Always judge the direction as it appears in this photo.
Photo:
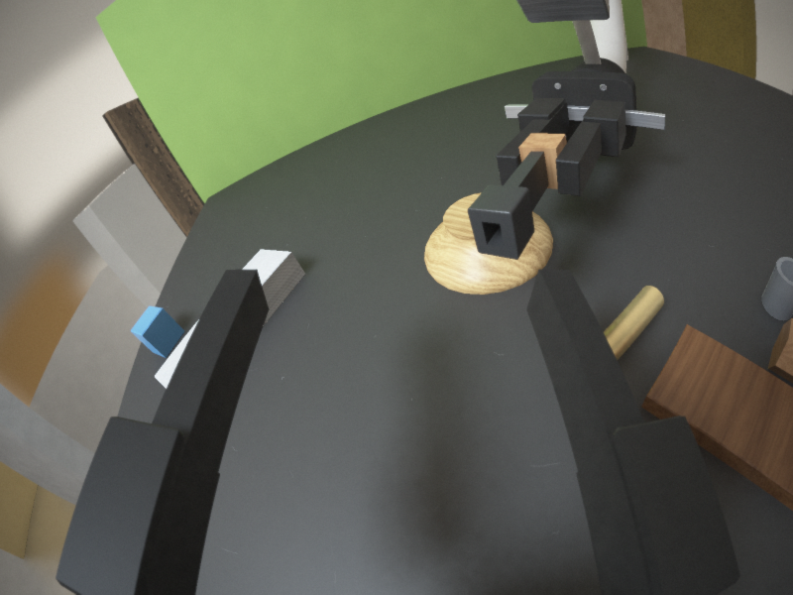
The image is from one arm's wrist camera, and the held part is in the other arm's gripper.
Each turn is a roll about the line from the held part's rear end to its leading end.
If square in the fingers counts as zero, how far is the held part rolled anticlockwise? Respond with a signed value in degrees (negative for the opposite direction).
2
